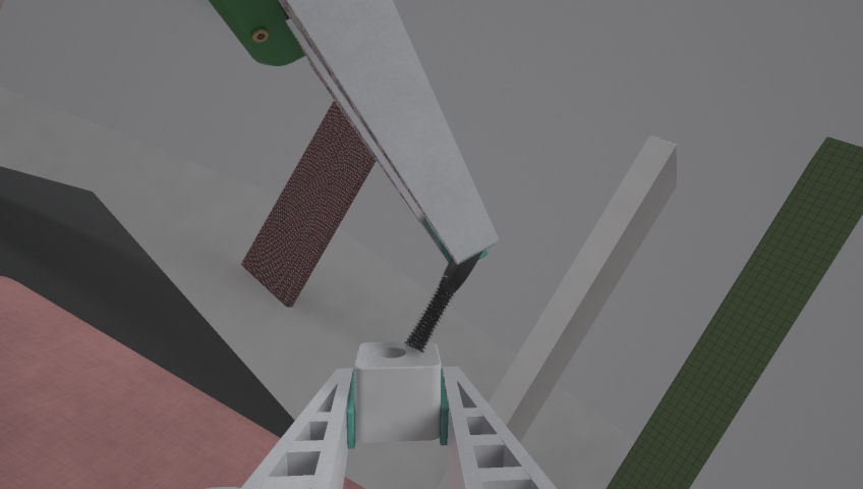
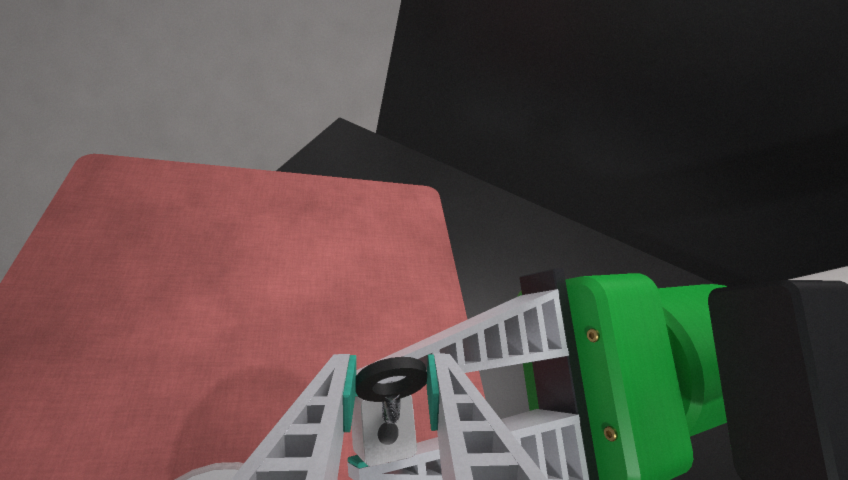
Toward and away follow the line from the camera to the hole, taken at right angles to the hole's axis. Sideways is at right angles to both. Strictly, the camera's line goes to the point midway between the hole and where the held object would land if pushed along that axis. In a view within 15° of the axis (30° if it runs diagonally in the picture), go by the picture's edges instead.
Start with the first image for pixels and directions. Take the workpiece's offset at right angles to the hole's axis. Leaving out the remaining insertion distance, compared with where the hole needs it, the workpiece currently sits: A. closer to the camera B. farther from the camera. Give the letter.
A
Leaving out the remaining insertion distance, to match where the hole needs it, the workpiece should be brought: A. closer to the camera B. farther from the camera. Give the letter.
B
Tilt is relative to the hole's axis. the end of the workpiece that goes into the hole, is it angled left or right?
left
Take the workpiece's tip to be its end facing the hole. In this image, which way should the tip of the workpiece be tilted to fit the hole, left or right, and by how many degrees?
Right, 30 degrees
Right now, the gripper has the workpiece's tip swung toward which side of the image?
Left
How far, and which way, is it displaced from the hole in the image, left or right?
5 mm right
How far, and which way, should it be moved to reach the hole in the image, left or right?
5 mm left
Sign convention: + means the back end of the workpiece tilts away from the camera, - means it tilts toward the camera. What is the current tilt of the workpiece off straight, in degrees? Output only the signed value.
+13
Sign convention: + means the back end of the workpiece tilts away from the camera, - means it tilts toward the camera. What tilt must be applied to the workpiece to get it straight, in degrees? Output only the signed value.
-13
